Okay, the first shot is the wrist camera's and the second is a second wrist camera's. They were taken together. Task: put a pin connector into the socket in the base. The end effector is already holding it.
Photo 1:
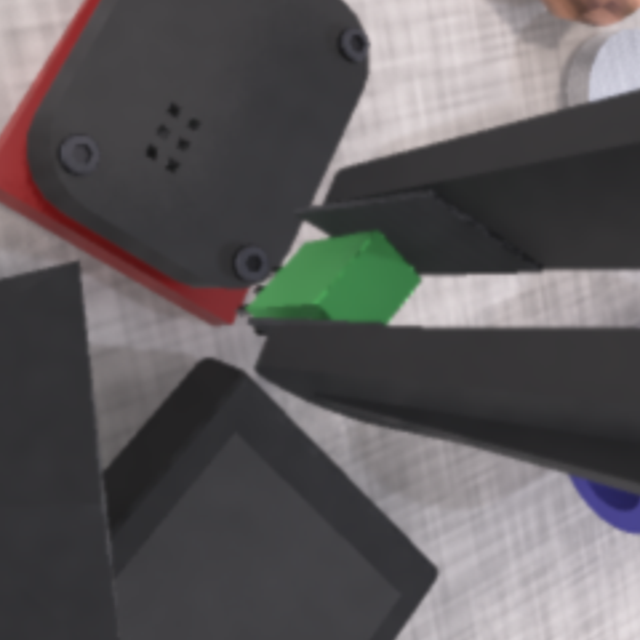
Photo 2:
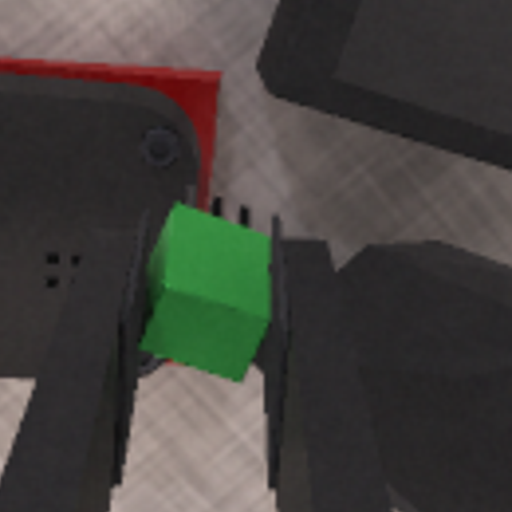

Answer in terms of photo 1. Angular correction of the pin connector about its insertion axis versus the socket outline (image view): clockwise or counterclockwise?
counterclockwise
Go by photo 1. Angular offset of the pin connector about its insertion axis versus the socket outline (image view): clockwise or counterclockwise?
clockwise
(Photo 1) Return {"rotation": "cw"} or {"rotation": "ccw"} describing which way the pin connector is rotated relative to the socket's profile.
{"rotation": "cw"}
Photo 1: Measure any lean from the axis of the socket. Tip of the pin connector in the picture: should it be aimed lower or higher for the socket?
higher
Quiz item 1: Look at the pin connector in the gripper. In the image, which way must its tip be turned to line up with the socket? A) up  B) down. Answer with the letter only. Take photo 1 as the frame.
A
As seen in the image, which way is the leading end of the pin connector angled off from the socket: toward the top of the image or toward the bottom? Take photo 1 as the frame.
bottom
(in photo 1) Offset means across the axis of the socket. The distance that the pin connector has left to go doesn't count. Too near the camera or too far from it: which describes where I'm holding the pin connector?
Too far from it.
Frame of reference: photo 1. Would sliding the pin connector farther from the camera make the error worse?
Yes
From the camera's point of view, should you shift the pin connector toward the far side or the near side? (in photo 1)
The near side
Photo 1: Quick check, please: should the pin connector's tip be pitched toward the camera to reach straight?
Yes
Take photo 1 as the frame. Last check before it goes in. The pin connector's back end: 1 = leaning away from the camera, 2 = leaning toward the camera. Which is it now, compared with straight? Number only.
2
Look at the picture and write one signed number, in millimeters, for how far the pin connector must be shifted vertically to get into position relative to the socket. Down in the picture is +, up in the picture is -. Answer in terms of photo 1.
-23.1 mm
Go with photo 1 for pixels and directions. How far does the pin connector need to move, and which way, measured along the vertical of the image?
23.1 mm toward the top
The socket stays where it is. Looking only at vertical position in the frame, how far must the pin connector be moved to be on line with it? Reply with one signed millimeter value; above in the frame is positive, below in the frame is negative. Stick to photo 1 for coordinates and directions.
+23.1 mm
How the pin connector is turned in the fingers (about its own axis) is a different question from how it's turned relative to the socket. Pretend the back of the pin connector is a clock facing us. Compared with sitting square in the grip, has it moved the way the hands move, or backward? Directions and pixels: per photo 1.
It has moved the way the hands move, 19°.
